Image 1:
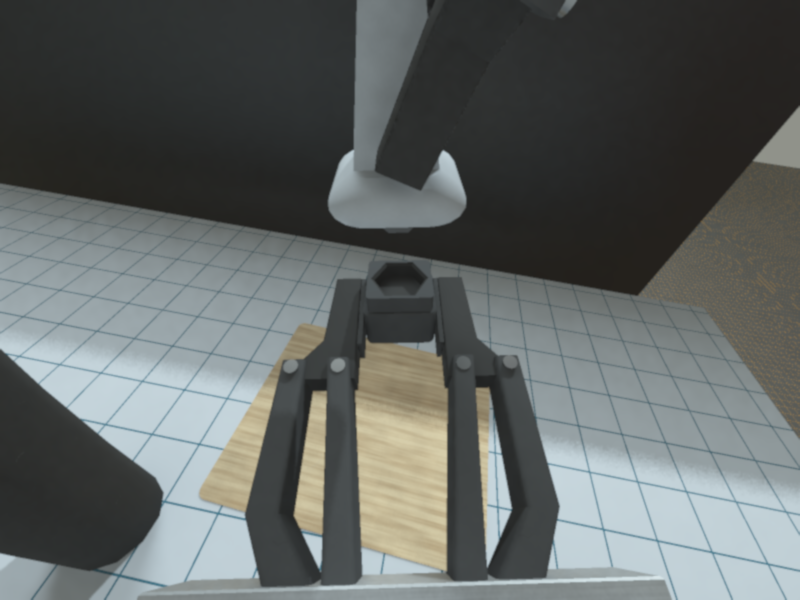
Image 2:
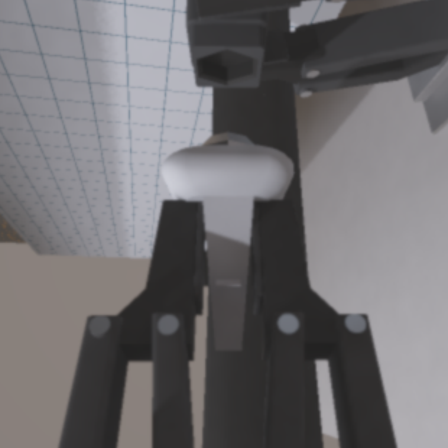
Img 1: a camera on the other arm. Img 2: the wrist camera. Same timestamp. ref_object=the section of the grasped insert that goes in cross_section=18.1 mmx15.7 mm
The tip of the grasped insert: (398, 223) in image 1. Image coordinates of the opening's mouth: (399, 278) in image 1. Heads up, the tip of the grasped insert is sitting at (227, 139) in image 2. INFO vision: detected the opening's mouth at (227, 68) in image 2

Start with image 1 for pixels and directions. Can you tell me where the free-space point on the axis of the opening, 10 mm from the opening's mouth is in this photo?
(399, 256)

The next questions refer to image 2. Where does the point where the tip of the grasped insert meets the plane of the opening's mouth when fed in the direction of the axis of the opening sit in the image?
(227, 69)

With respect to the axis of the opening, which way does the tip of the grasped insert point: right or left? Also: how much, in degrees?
0.0°

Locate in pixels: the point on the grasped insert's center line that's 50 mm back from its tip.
(228, 311)

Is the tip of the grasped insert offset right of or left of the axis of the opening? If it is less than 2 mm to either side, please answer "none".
none

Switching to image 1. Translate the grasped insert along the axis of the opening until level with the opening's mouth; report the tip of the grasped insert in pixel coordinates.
(399, 278)

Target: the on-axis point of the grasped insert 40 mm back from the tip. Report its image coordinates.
(393, 71)

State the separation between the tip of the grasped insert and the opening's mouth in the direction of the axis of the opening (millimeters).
23.0 mm
